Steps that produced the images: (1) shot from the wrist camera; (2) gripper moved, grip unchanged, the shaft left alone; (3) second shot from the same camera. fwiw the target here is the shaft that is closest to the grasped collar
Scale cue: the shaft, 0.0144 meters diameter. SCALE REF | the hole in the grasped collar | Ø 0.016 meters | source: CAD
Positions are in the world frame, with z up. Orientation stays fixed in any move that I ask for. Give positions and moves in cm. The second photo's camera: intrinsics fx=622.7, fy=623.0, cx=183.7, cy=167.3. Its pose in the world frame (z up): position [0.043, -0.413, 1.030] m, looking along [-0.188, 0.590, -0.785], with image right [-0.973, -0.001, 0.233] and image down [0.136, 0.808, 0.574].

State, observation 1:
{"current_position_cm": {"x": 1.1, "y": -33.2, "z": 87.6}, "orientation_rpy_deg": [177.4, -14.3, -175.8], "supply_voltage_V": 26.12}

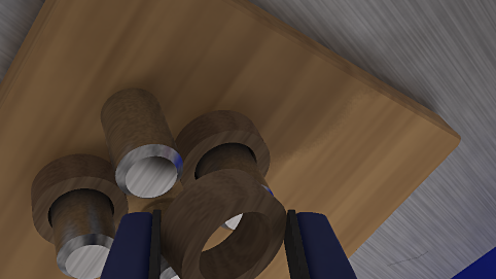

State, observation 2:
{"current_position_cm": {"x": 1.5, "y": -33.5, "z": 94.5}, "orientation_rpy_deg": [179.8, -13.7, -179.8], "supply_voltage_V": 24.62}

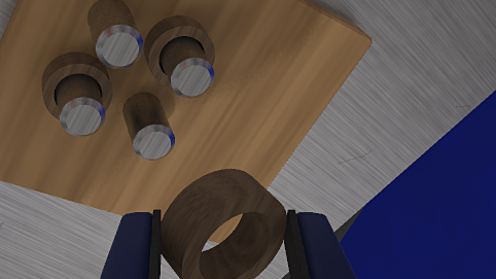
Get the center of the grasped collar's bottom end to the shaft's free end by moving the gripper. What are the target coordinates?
{"x": 2.0, "y": -33.3, "z": 86.3}
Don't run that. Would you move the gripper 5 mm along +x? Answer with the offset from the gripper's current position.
{"x": 0.5, "y": 0.0, "z": 0.0}
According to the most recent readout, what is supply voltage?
24.62 V
